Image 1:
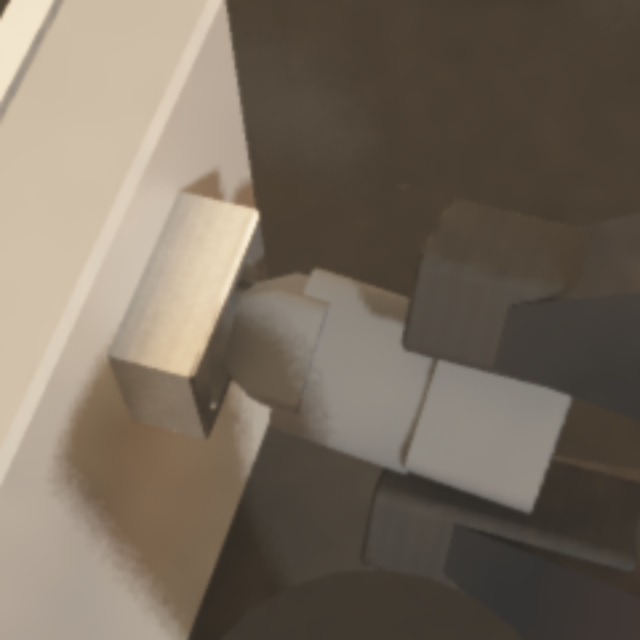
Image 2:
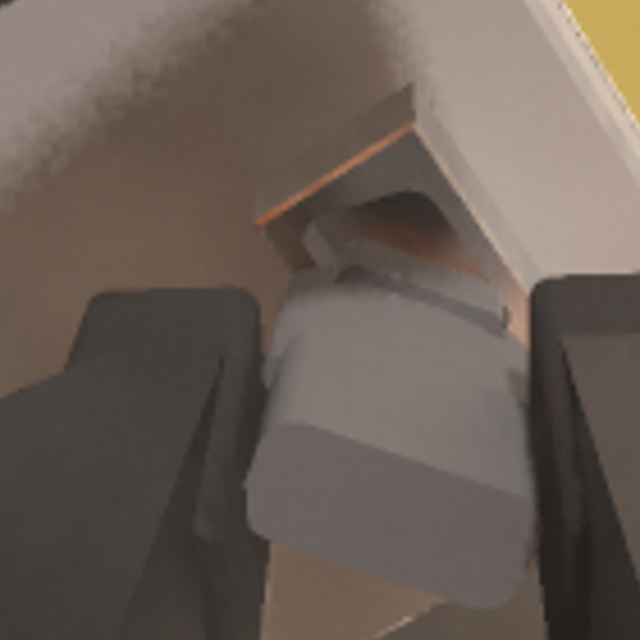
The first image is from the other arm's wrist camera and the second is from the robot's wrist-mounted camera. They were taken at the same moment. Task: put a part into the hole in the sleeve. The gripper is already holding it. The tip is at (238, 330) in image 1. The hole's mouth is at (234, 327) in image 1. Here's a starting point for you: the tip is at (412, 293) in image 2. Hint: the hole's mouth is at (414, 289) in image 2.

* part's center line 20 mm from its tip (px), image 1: (422, 393)
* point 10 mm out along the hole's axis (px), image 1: (327, 352)
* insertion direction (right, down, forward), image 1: [-0.95, -0.27, 0.14]
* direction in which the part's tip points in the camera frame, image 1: [-0.93, -0.34, 0.16]
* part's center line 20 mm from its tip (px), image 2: (401, 409)
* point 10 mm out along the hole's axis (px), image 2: (417, 351)
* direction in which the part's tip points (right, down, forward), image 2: [0.03, -0.43, 0.90]
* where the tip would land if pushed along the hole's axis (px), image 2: (412, 290)
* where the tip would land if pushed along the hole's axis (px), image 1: (234, 329)
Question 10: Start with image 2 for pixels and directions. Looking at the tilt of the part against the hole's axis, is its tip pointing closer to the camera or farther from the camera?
farther
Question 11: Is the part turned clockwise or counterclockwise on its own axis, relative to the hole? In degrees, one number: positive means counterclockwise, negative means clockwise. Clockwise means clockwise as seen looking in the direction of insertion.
+37
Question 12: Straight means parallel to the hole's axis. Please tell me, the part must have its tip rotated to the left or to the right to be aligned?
To the left.
